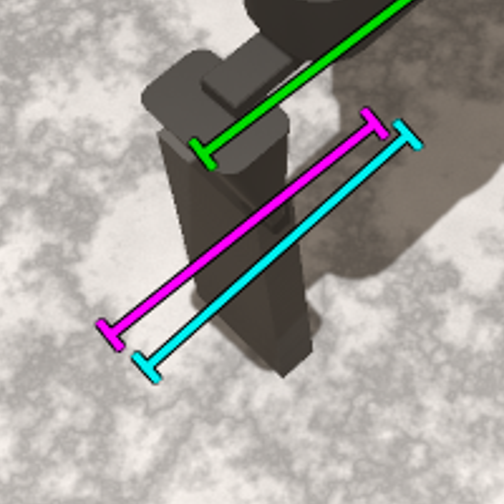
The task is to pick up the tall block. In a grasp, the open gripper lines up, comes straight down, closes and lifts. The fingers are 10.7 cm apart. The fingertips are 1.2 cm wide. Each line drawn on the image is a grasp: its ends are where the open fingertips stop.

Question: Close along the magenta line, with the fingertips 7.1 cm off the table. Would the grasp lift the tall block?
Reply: Yes.
